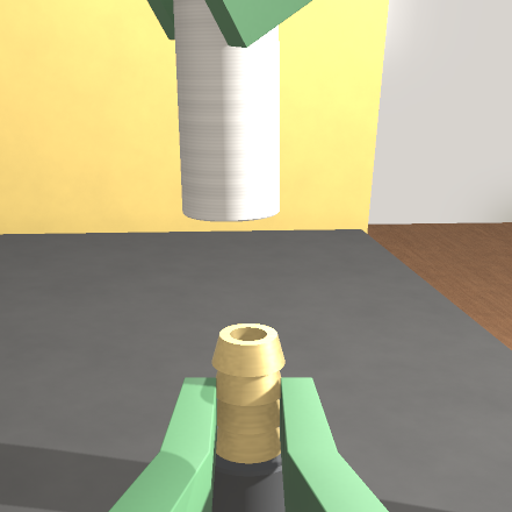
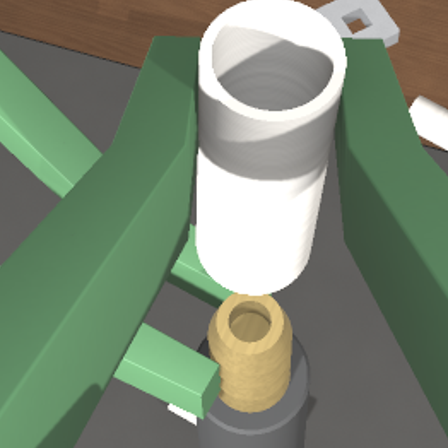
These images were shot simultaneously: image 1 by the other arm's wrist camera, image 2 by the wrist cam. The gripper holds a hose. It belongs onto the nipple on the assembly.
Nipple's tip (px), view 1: (248, 334)
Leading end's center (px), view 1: (231, 212)
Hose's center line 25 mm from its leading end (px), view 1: (227, 59)
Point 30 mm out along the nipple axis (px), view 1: (248, 169)
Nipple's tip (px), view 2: (249, 321)
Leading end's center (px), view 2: (253, 240)
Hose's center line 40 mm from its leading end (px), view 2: (268, 95)
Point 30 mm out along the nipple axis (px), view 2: (248, 238)
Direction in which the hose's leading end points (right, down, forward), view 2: [-0.05, 0.60, 0.80]
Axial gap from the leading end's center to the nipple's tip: 22.8 mm
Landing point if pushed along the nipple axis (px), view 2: (254, 303)
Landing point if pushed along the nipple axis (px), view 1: (232, 335)
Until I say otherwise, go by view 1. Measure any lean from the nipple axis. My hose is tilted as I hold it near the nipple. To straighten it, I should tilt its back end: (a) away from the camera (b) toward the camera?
b
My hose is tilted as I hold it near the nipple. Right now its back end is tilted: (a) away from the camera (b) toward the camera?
a
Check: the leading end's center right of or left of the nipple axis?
Left
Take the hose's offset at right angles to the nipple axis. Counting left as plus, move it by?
-3.0 mm
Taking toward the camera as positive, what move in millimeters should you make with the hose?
-0.8 mm
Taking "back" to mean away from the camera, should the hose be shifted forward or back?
back
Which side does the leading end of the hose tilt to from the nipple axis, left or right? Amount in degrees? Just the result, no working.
Right, 1 degree
